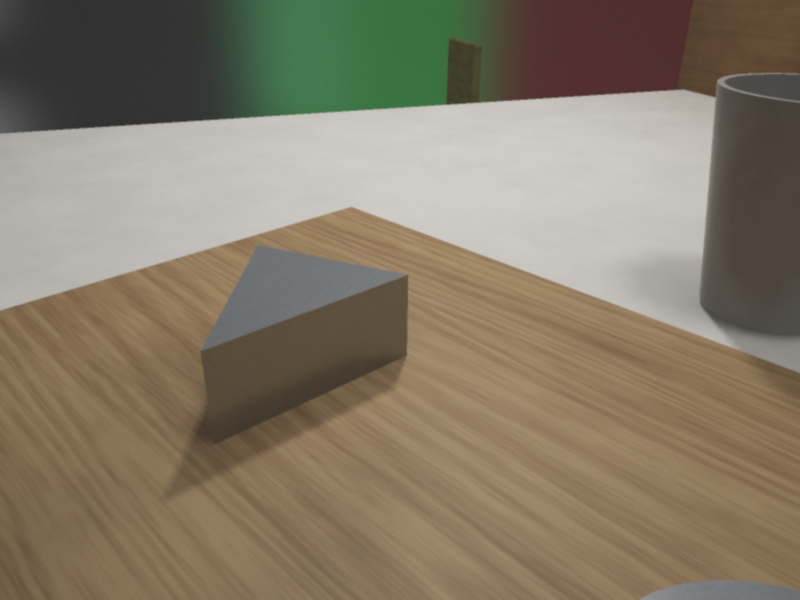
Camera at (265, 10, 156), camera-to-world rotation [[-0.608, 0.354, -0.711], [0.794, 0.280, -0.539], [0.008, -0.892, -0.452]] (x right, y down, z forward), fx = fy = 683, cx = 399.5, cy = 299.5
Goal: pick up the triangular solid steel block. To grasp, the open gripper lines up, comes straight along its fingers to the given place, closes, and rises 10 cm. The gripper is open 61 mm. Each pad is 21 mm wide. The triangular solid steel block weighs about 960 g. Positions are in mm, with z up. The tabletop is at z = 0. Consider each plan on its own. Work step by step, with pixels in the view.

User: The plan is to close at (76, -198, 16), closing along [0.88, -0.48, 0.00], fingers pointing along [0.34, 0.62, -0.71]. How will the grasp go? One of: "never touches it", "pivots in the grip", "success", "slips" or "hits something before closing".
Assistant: Open fingertips: (220, 311) and (351, 287)
Their height above the table: 16 mm
Way in: clear.
The fingers overlap it by 26 mm from their tips.
They meet a corner or a slope.
That's too steep for friction to hold.
Answer: slips

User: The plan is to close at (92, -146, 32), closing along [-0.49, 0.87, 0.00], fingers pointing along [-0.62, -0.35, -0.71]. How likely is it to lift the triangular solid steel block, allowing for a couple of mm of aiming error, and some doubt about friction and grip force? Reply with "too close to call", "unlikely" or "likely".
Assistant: Open fingertips: (274, 310) and (429, 322)
Their height above the table: 32 mm
Way in: a finger hits the triangular solid steel block at (231, 319).
Answer: unlikely
